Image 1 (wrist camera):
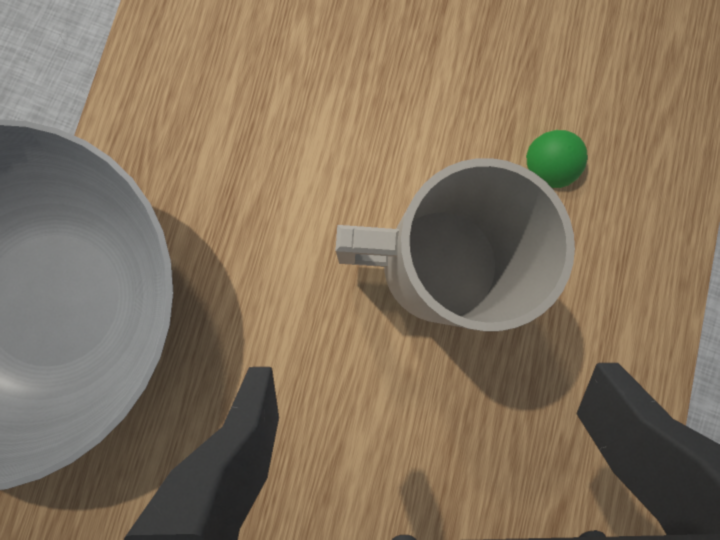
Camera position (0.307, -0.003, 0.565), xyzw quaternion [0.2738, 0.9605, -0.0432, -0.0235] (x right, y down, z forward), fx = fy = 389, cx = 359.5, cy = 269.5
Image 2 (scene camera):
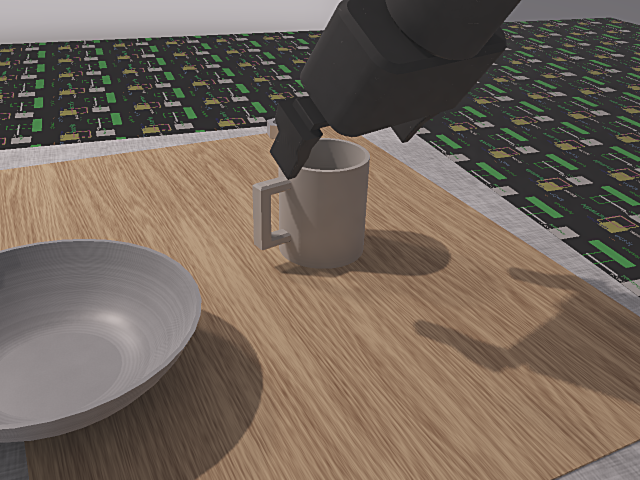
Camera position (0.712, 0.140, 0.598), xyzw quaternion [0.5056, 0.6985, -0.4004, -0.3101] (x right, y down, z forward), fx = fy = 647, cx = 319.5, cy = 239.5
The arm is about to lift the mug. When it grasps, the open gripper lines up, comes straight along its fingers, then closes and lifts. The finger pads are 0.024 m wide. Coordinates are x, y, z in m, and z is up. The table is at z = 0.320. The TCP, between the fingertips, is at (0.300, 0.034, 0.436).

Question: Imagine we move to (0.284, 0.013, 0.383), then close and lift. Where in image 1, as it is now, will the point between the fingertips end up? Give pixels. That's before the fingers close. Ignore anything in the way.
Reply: (413, 310)

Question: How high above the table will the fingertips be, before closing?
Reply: 0.063 m

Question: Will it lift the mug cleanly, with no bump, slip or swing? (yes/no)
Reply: no

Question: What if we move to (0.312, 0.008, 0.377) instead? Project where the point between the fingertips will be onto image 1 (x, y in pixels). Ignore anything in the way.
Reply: (355, 333)

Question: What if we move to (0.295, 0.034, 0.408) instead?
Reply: (426, 371)

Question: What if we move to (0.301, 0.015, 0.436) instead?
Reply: (397, 346)

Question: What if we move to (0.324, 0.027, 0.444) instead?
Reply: (356, 422)

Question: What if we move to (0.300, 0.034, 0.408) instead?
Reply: (417, 376)

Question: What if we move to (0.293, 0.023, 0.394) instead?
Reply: (411, 340)

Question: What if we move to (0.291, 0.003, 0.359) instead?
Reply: (383, 301)

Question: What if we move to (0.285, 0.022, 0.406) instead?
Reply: (431, 332)
